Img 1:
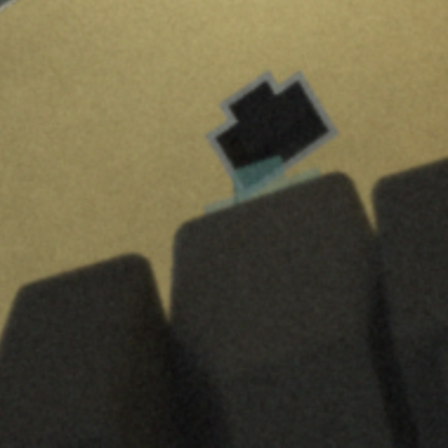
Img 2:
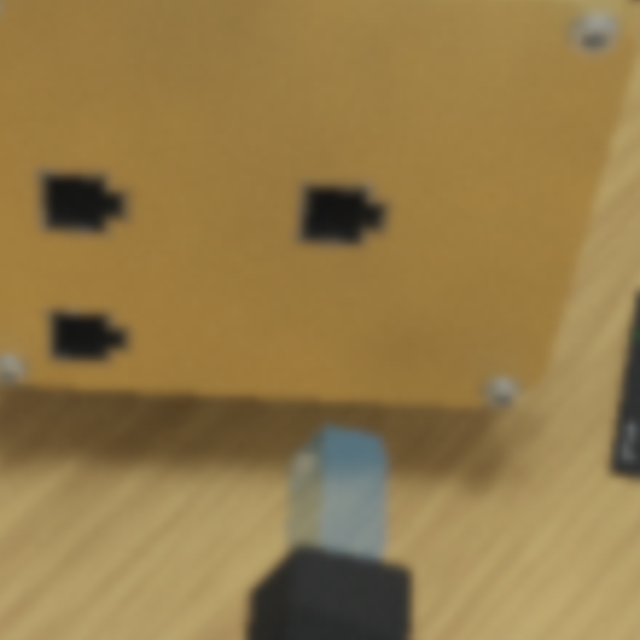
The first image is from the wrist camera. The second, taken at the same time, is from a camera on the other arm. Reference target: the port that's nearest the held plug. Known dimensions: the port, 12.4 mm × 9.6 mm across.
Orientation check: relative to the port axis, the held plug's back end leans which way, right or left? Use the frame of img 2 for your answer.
left
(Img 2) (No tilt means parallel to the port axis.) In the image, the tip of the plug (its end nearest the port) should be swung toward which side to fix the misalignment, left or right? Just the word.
left
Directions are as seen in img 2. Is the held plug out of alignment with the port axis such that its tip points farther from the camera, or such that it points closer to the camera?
closer
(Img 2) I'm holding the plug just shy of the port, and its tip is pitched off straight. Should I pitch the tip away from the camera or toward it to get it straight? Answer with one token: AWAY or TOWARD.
AWAY
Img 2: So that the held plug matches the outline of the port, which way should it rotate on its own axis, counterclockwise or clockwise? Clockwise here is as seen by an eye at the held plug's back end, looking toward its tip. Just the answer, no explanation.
counterclockwise
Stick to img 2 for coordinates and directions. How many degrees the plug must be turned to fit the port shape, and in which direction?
17° counterclockwise
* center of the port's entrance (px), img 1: [272, 134]
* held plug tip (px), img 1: [270, 219]
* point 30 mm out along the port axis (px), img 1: [271, 215]
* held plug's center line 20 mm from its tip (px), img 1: [285, 302]
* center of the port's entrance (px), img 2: [334, 215]
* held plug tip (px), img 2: [334, 448]
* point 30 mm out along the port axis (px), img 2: [333, 437]
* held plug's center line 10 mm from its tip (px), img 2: [330, 533]
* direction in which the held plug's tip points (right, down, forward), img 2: [0.08, -0.80, 0.60]
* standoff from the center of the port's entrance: 31.4 mm
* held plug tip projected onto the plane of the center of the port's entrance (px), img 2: [334, 215]
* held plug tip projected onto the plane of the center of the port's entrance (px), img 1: [271, 134]
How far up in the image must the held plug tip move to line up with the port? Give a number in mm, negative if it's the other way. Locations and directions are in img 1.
0.0
